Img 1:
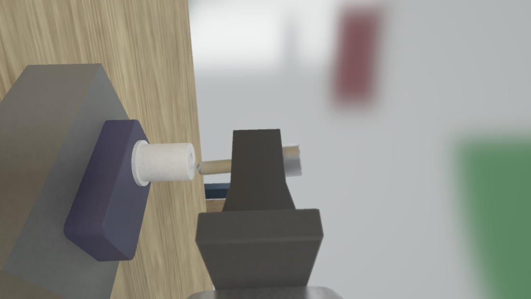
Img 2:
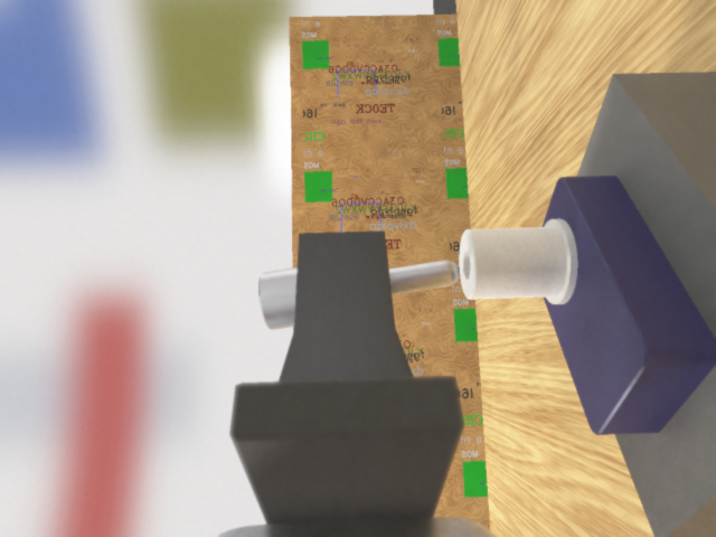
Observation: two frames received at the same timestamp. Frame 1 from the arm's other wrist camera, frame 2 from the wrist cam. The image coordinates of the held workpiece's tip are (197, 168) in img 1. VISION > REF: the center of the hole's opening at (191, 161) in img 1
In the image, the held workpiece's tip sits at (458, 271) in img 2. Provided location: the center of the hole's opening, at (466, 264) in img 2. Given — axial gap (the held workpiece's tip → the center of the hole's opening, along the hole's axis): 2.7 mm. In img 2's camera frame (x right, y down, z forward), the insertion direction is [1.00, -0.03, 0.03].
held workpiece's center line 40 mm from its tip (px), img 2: (302, 295)
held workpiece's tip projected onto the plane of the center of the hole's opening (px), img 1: (191, 169)
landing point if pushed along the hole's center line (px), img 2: (469, 270)
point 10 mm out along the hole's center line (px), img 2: (427, 265)
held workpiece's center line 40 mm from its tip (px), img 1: (280, 161)
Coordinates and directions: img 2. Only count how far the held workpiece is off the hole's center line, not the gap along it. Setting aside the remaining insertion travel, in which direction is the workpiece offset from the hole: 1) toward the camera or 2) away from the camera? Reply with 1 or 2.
1
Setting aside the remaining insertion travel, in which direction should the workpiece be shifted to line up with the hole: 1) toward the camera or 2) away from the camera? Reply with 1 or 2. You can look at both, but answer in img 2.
2
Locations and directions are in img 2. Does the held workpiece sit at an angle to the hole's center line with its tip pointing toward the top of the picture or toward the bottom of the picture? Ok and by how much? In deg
up, 7°
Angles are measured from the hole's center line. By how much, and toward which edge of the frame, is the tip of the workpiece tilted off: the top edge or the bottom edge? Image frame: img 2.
7° toward the top edge
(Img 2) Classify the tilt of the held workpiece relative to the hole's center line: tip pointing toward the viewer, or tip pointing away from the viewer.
toward
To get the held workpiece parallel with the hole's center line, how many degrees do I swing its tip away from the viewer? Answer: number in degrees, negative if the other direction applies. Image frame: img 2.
5
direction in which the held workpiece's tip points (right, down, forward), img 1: [-0.99, 0.09, 0.11]
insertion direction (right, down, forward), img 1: [-1.00, 0.03, -0.03]
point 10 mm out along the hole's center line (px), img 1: (212, 160)
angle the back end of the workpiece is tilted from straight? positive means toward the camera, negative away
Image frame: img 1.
+8°
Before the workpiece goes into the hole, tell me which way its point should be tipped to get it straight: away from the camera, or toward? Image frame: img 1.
Toward
